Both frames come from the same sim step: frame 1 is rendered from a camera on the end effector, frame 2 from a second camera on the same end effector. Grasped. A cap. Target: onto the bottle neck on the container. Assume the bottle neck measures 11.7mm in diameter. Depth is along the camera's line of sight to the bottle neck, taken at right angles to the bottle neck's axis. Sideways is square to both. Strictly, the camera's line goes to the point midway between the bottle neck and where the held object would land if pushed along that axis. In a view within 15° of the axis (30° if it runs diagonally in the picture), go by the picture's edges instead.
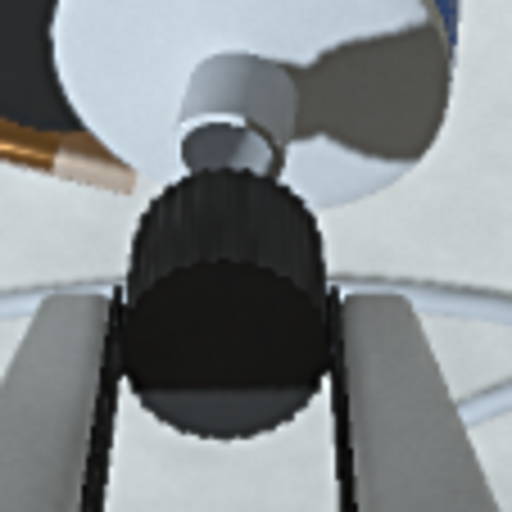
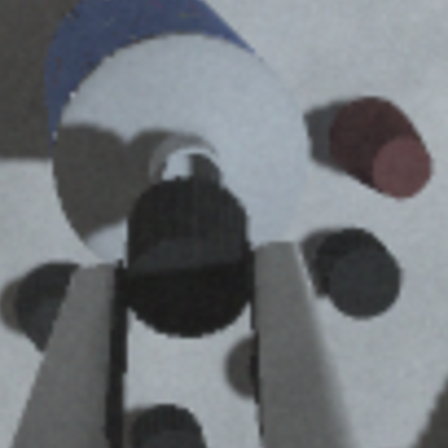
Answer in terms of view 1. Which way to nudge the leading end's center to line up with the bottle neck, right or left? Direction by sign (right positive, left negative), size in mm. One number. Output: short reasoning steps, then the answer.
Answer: Leading end at (227, 252), bottle neck at (226, 157)
Gap along the axis ≈ 14.1 mm
Pushed straight on, it lands at (253, 143)
Its miss has a component of 22.8 px right
Scale that way ≈ 10.02 px/mm
Offset = 22.8 / 10.02 = 2.3 mm
Answer: -2.3

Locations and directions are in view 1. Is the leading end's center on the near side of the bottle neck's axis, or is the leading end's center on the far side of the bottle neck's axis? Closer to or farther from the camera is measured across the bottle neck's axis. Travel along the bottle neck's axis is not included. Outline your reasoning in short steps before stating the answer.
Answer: View 1: leading end at (227, 252), bottle neck at (226, 157)
View 2: leading end at (187, 225), bottle neck at (192, 182)
Let g be the gap along the axis, d the offset away from view 1's camera, and s the offset to the right in view 1
s ≈ 2.3 mm
In view 1 it looks 8.4 mm out along the axis: 0.73 g + 0.68 d - 0.01 s = 8.4
In view 2 it looks 5.5 mm out along the axis: 0.28 g - 0.86 d - 0.42 s = 5.5
Solving: g = 14.2 mm, d = -2.9 mm
Answer: near side

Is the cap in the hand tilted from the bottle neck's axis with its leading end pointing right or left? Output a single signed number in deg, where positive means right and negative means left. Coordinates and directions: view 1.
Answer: -6

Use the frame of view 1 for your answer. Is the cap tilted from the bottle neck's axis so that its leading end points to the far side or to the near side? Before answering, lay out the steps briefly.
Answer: Leading end at (227, 252)
10 mm back along its center line: (225, 315)
If it were straight, that would be at (207, 340)
The difference has a component of 23.4 px to the near side
At about 7.31 px/mm, that's 23.4 / 7.31 = 3.2 mm
Its back end leans asin(3.2 / 10) = 19° that way, so its leading end points to the far side
Answer: far side
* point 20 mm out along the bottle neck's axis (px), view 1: (186, 315)
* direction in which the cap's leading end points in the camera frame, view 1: [0.00, -0.31, 0.95]
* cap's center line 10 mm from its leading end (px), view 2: (187, 266)
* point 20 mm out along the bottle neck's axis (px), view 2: (209, 218)
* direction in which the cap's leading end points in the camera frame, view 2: [0.00, -0.56, 0.83]
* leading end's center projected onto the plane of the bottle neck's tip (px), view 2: (177, 200)
